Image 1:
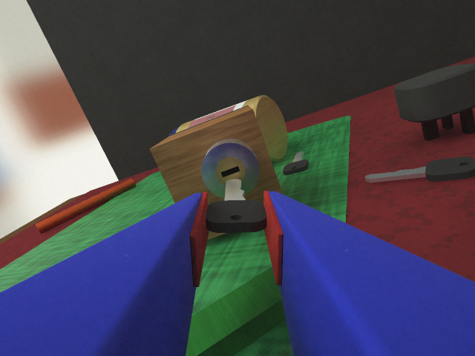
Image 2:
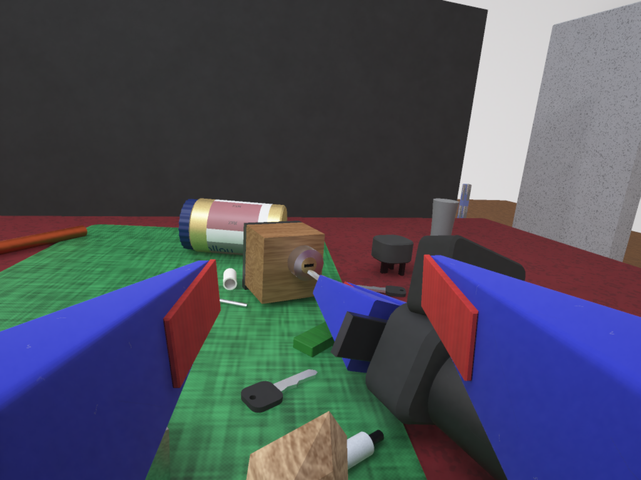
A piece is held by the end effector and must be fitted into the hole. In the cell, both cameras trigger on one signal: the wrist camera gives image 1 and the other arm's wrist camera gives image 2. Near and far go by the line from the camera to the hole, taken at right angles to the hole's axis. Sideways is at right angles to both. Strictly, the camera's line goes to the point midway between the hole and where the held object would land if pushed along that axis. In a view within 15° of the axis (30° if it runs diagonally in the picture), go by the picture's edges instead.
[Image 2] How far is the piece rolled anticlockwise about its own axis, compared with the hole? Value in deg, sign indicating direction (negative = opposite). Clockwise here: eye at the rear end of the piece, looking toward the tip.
-20
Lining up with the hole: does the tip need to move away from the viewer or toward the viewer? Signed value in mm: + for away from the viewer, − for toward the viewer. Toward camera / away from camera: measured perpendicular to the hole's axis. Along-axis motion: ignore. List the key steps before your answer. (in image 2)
Image 2: tip at [310, 271], hole at [309, 265]
Image 1: tip at [235, 181], hole at [230, 171]
Let g be the gap along the axis, d the offset away from image 2's camera, and s the offset downward in image 2
s ≈ 3.5 mm
In image 2 it looks 4.2 mm out along the axis: 0.55 g + 0.84 d - 0.01 s = 4.2
In image 1 it looks 2.7 mm across the axis (right is positive): 0.97 d - 0.23 s = 2.7
Solving: g = 2.2 mm, d = 3.6 mm
Answer: -3.6
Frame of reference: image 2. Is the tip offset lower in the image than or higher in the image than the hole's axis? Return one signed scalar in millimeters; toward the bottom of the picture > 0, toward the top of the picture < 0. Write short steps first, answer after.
Tip at [310, 271], hole at [309, 265]
Gap along the axis ≈ 2.2 mm
Pushed straight in, it lands at [309, 270]
Its miss has a component of 4.1 px toward the bottom of the picture
Scale that way ≈ 1.15 px/mm
Offset = 4.1 / 1.15 = 3.6 mm
Answer: 3.6
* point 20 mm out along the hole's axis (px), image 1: [229, 183]
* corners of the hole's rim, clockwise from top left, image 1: [220, 172], [238, 165], [240, 171], [222, 177]
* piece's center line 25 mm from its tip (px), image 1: [235, 198]
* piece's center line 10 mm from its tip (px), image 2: [315, 275]
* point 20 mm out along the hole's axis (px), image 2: [319, 273]
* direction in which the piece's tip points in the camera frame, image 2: [-0.48, -0.26, 0.84]
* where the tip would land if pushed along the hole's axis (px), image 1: [235, 180]
